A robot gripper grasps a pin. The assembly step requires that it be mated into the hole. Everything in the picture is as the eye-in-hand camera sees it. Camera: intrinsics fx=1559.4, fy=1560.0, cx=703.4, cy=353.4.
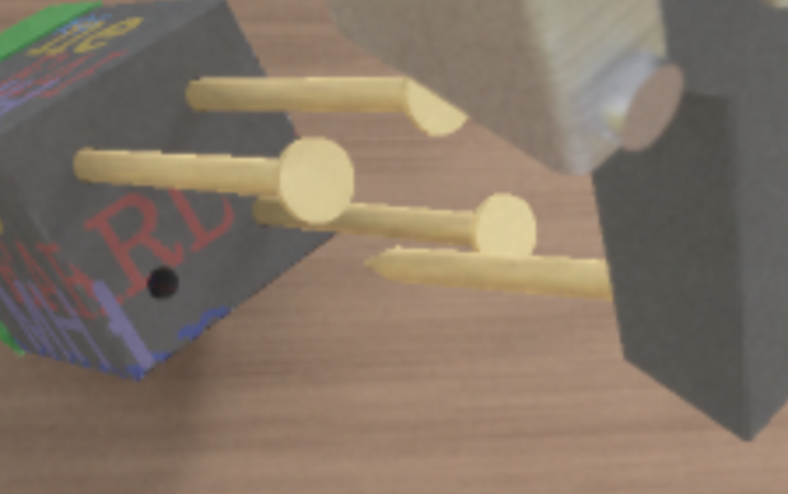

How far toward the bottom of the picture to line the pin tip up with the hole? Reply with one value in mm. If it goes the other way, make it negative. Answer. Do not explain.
5.6
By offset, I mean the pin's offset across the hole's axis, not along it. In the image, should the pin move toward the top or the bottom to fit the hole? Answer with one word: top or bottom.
bottom
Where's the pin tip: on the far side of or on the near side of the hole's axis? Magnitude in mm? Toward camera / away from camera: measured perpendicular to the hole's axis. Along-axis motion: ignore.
4.8 mm to the far side
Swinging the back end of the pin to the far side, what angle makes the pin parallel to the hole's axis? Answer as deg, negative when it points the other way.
-1
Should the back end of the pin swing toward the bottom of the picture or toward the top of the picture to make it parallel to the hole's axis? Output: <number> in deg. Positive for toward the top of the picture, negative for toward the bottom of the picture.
-2
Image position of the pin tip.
(366, 262)
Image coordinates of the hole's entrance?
(163, 283)
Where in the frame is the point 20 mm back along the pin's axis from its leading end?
(489, 271)
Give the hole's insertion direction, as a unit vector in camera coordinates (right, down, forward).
[-0.72, -0.11, 0.69]
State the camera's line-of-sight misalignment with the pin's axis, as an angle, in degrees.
35
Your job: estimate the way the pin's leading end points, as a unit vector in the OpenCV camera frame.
[-0.74, -0.08, 0.67]
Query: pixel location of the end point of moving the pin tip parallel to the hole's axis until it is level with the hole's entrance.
(207, 242)
